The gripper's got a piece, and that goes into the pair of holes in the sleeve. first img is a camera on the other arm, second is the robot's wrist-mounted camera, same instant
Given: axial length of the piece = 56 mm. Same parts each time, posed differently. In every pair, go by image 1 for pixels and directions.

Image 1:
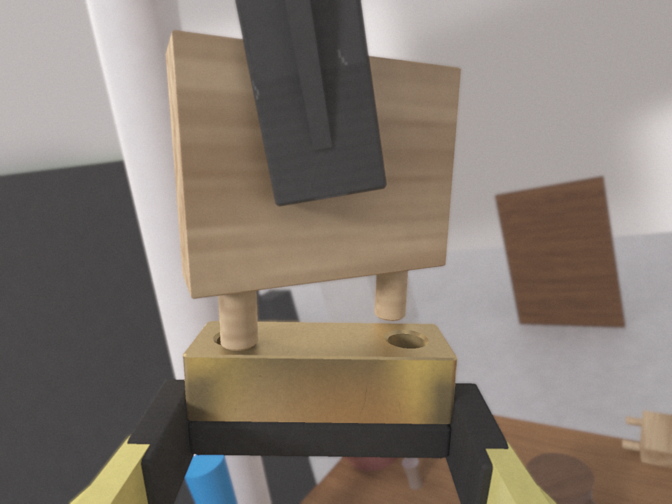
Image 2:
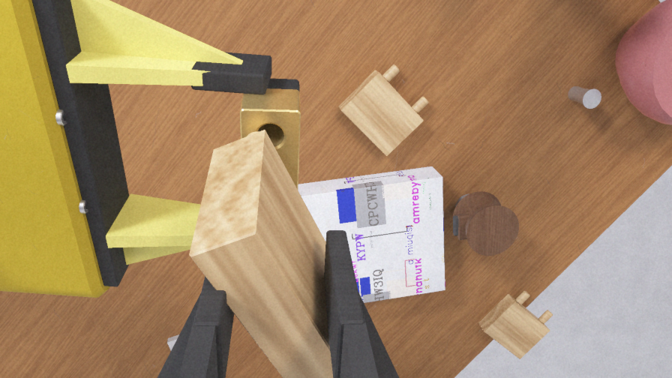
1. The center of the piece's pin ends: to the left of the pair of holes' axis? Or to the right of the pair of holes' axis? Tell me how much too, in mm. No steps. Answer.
0.0 mm

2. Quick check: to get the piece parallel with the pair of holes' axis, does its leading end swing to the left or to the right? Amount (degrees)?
0°

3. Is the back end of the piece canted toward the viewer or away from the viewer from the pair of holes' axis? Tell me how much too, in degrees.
0°

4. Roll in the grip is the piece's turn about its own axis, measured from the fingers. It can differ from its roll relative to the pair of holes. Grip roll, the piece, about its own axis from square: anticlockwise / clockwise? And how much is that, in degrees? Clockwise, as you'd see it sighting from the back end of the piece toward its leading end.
25° anticlockwise
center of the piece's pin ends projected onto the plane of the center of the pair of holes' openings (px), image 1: (321, 329)

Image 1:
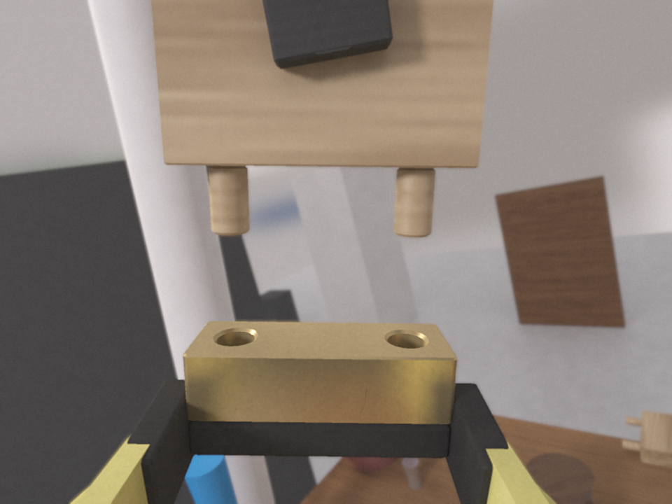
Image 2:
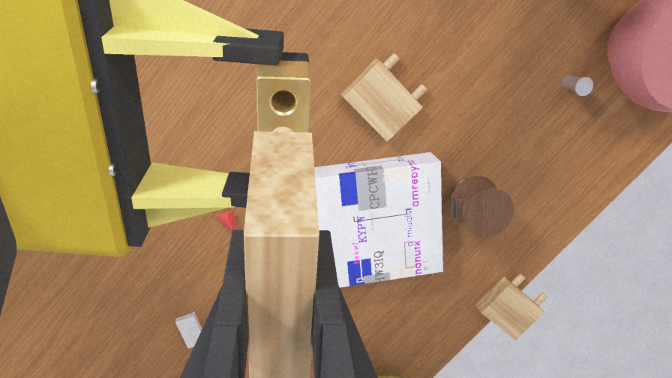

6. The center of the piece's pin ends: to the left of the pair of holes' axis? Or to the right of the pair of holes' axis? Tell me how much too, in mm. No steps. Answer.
0.0 mm

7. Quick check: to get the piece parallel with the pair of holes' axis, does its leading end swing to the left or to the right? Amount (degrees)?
0°

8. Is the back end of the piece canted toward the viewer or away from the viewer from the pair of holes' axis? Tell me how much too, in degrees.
0°

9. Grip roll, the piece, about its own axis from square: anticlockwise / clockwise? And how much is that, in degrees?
0°
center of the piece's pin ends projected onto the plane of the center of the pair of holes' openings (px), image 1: (321, 337)

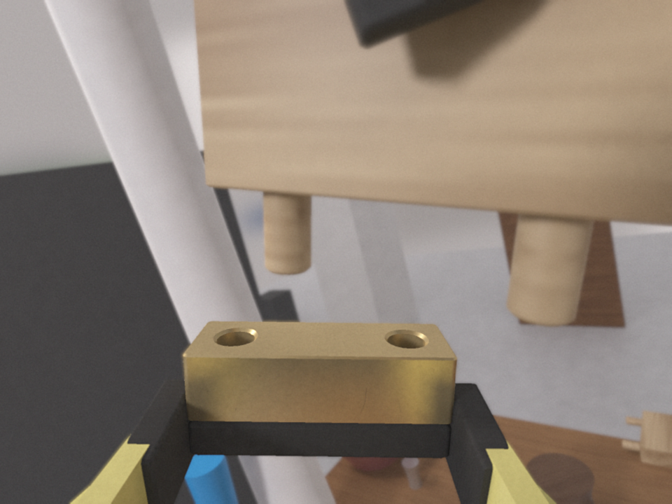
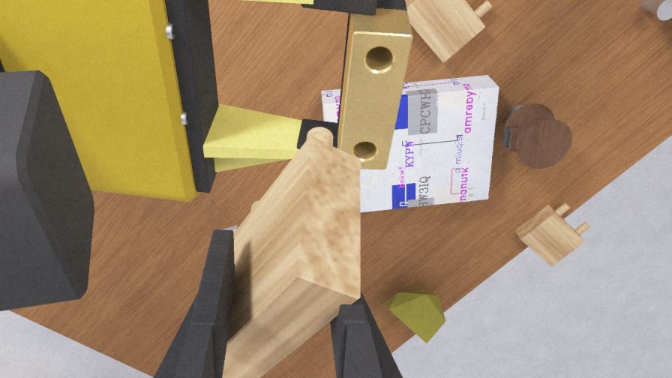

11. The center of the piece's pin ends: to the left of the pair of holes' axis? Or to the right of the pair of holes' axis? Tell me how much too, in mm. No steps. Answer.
12.8 mm right

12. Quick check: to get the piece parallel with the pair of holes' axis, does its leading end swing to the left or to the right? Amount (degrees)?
0°

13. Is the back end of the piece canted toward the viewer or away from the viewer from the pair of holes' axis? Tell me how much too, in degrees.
3° toward

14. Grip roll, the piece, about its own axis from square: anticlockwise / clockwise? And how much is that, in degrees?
27° clockwise
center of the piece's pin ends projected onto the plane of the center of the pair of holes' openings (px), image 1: (390, 408)
